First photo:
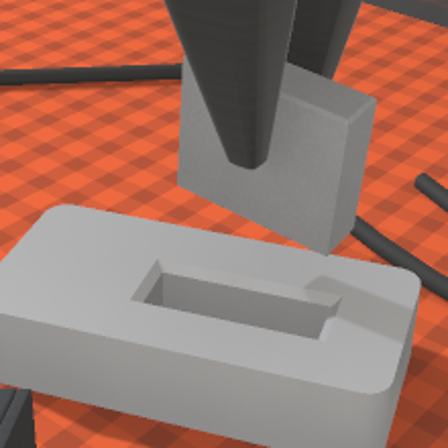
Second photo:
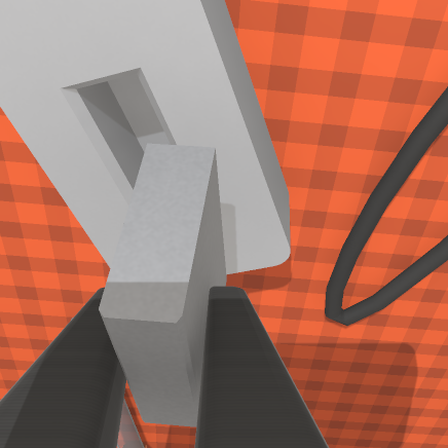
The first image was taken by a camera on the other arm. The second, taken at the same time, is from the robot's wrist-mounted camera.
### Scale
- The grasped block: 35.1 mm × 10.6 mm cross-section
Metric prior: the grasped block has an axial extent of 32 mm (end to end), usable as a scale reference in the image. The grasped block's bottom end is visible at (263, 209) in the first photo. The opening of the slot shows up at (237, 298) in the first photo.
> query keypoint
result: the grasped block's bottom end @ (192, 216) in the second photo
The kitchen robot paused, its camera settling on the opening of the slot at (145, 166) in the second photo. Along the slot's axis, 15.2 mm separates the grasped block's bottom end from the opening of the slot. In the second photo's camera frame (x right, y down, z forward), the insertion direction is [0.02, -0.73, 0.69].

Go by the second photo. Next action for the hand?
Tilt the grasped block's rear end 3° right and 7° to the near side, pivoting on its leading end. Twist it 16° counterclockwise, as seen from its rear end. Move the grasped block 9.9 mm left and 3.5 mm to the far side. Then slide it straight in.

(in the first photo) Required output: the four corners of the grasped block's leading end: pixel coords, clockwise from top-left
(181, 187), (207, 166), (348, 231), (324, 256)

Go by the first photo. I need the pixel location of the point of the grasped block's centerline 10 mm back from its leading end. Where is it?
(268, 169)

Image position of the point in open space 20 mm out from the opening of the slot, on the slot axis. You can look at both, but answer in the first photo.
(239, 213)

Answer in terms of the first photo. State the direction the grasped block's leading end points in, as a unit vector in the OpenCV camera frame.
[-0.08, 0.77, 0.64]

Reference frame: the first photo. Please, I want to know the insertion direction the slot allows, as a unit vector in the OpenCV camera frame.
[-0.03, 0.84, 0.54]

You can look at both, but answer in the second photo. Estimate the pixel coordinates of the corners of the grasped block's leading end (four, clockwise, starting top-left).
(153, 143), (211, 147), (223, 273), (177, 270)

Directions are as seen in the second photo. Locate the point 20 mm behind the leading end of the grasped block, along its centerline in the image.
(172, 313)

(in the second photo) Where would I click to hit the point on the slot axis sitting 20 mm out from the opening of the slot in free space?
(129, 239)

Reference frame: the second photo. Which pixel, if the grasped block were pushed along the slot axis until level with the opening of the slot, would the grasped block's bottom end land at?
(199, 162)

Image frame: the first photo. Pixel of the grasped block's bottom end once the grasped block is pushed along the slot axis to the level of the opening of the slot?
(260, 271)
